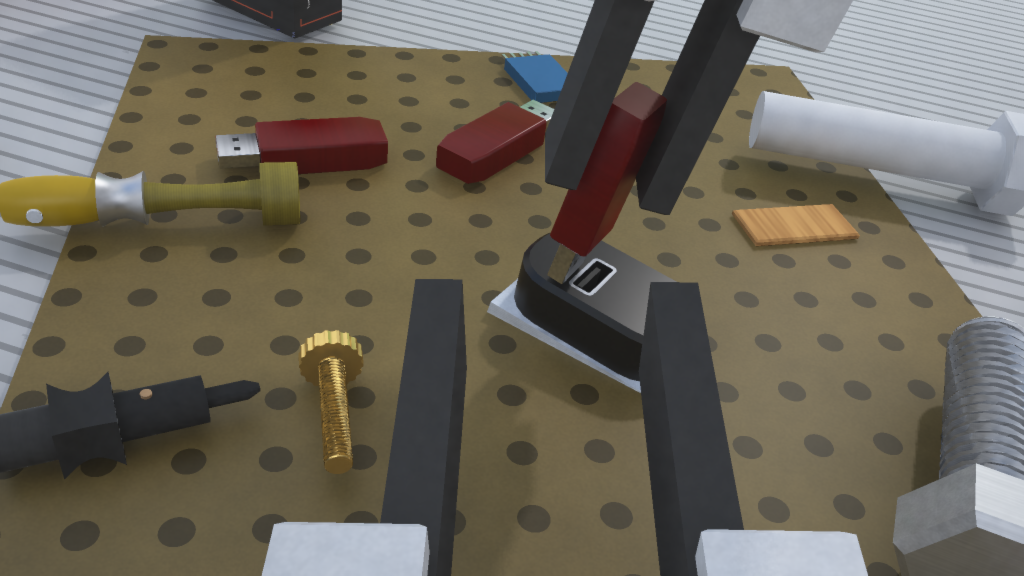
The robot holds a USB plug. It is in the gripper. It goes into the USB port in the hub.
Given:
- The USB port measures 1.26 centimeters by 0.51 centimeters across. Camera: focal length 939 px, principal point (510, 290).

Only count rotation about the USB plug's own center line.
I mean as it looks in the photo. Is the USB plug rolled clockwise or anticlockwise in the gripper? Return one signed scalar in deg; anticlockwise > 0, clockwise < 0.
-29
